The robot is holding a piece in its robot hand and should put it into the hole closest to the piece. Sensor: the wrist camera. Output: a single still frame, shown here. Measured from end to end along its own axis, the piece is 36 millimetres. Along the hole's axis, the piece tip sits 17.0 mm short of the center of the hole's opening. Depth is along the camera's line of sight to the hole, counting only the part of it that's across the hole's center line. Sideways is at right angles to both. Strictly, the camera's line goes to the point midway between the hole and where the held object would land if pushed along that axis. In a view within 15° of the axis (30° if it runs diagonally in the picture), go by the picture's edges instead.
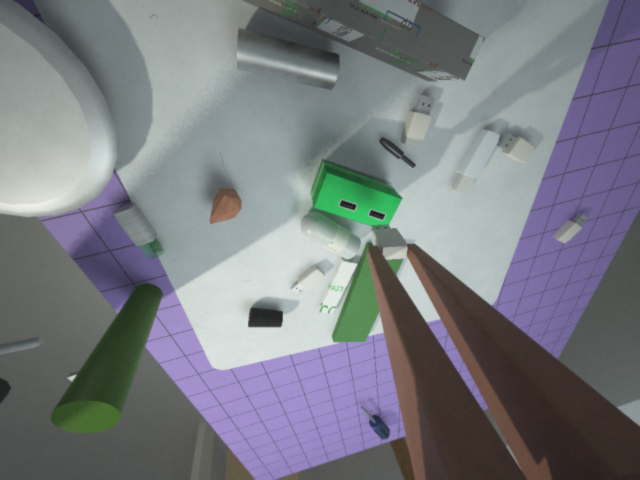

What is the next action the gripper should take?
Turn the piece 23° clockwise, as seen from its tail end. Move the piece 0.0031 m to the right and 0.0011 m nearer to the camera. Then slide it straight in.
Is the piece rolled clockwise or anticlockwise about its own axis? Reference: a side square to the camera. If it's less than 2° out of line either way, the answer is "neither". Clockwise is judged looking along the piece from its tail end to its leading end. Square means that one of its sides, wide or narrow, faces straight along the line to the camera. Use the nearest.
clockwise
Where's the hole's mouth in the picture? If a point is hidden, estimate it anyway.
(377, 214)
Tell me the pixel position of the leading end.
(379, 227)
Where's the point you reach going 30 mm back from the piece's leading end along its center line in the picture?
(391, 248)
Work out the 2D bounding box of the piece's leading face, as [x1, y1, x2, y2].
[371, 223, 388, 230]
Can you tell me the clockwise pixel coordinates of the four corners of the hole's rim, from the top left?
(371, 209), (385, 214), (382, 220), (368, 215)
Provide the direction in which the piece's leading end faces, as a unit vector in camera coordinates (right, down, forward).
[-0.03, -0.45, 0.89]
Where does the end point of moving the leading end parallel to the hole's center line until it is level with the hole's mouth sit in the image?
(374, 218)
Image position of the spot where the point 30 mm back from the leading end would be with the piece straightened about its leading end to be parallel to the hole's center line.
(391, 248)
